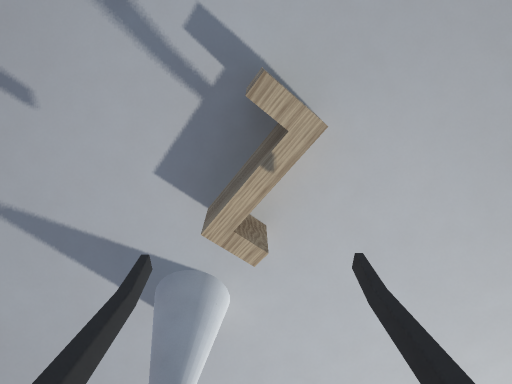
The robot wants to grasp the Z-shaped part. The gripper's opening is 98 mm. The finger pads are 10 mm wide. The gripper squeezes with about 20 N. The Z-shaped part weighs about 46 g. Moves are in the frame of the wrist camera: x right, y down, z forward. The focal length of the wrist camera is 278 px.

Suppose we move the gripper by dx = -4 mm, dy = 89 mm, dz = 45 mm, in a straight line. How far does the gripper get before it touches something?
About 85 mm

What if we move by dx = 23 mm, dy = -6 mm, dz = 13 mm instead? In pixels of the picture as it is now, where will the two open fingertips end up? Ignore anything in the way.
(203, 244) and (387, 242)

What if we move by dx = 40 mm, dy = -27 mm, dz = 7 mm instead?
(234, 206) and (425, 205)

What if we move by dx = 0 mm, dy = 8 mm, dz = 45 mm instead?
(178, 256) and (329, 255)

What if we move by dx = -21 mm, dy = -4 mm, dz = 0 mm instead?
(107, 253) and (310, 252)
